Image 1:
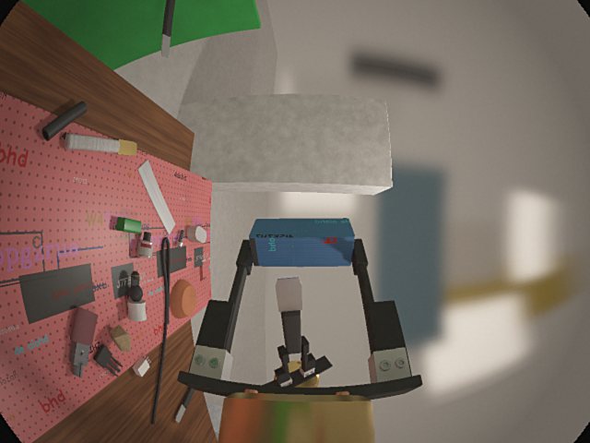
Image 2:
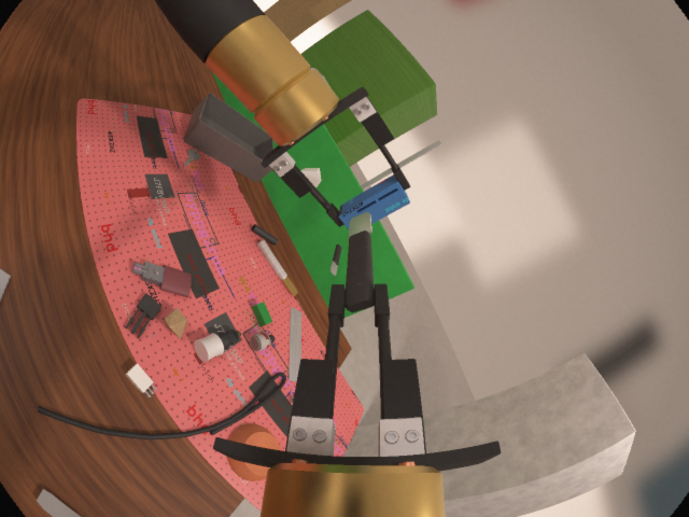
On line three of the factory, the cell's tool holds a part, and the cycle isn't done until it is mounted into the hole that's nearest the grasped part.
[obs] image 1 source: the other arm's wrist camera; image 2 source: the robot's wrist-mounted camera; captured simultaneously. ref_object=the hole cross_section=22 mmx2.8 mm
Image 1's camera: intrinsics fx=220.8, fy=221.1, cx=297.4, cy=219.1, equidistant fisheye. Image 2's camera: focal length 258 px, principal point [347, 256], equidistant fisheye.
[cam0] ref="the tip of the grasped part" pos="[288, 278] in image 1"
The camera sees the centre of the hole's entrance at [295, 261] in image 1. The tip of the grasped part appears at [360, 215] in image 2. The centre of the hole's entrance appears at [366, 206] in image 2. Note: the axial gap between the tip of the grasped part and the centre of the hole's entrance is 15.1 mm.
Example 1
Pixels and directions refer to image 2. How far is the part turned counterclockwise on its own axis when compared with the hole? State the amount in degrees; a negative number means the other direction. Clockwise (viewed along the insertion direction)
-8
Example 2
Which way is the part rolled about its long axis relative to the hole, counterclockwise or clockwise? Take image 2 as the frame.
clockwise
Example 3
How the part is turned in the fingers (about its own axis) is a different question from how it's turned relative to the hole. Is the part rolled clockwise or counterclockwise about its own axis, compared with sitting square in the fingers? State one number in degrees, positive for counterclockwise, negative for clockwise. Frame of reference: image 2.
23
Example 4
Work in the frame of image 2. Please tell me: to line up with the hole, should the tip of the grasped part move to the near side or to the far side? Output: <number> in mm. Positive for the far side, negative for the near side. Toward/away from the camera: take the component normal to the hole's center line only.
-1.8
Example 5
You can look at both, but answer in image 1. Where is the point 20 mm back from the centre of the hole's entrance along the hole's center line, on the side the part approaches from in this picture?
[296, 281]
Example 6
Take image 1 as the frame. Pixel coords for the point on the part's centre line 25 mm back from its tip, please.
[289, 299]
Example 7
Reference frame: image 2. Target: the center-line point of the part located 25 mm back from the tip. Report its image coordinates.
[360, 228]
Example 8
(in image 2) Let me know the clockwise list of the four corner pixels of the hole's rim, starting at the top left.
[356, 210], [375, 200], [376, 202], [358, 213]
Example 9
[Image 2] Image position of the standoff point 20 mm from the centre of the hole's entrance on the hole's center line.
[366, 215]
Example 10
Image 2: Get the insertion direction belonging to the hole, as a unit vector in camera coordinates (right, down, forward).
[0.04, -0.59, 0.81]
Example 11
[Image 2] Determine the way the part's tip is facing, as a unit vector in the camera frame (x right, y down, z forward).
[0.04, -0.59, 0.81]
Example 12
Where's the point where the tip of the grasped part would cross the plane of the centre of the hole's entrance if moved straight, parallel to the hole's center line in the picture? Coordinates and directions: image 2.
[360, 208]
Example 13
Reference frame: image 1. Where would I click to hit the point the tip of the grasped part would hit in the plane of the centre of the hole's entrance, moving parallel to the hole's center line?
[286, 263]
